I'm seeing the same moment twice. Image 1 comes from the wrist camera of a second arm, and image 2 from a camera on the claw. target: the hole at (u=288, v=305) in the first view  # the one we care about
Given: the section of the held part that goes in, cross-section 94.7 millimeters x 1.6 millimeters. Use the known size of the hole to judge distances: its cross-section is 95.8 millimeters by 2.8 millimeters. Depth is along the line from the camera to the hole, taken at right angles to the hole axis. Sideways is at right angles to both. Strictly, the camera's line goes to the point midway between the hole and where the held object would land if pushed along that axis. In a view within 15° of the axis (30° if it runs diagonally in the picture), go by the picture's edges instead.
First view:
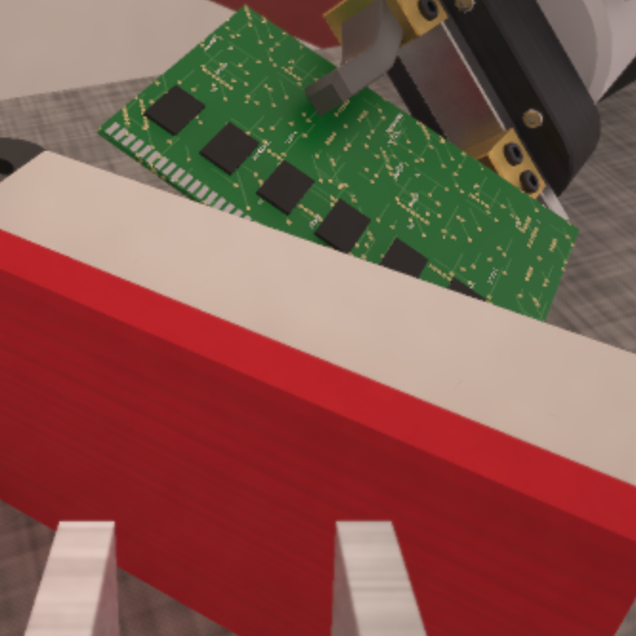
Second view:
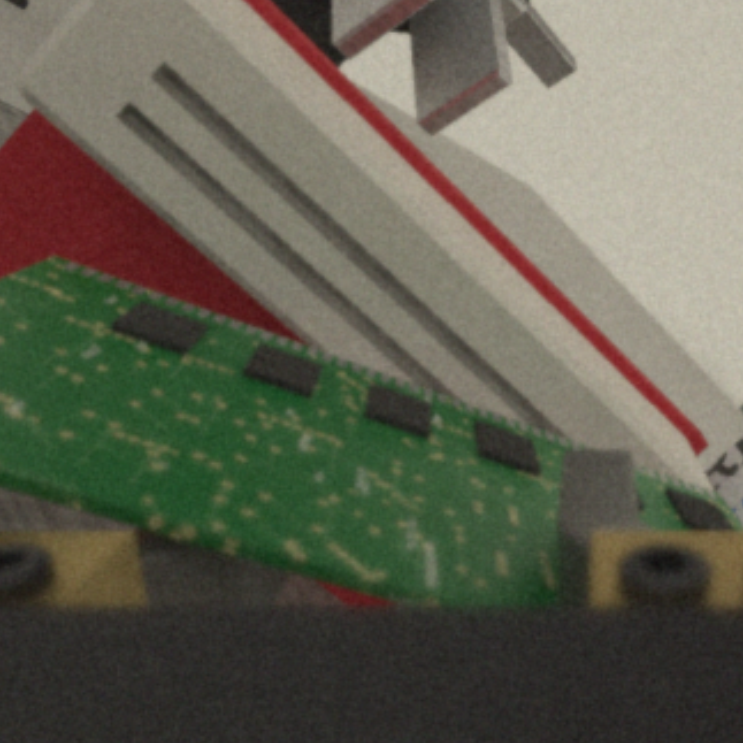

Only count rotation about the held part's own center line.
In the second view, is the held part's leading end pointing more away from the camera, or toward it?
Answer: Away

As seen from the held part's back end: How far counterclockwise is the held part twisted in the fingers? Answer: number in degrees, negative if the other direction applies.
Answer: -24

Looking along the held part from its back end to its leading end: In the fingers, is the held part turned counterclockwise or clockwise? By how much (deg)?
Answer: 24° clockwise

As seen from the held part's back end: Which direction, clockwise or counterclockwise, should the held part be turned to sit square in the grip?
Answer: Counterclockwise
